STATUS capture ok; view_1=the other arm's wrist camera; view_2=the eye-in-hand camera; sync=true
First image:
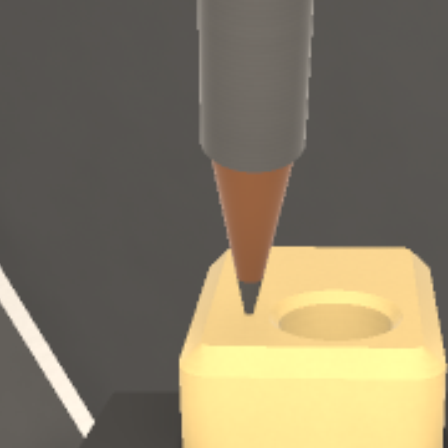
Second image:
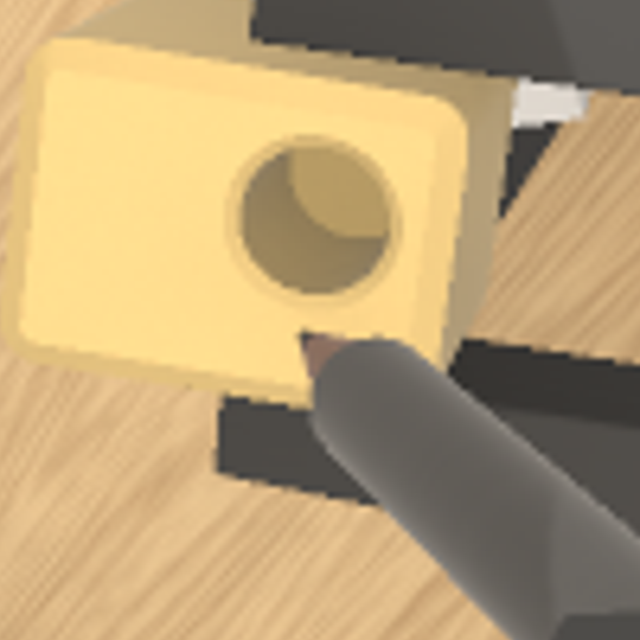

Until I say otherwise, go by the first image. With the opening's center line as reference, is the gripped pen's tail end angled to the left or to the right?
right
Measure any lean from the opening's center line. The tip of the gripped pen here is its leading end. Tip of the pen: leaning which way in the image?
Left
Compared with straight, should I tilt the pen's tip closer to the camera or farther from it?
Closer to the camera.
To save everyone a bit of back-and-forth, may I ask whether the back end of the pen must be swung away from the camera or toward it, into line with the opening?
Away
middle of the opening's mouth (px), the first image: (335, 314)
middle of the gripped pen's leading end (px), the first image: (249, 312)
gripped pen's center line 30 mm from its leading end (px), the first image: (254, 71)
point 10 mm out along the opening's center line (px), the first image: (336, 224)
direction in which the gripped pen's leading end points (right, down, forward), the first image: [-0.04, 0.70, 0.71]
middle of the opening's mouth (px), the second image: (312, 223)
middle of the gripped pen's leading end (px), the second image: (303, 335)
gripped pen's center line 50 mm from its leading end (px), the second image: (478, 499)
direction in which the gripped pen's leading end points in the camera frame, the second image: [-0.38, -0.21, 0.90]
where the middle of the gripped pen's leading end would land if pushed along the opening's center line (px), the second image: (304, 334)
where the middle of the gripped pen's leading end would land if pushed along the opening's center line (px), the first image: (249, 315)
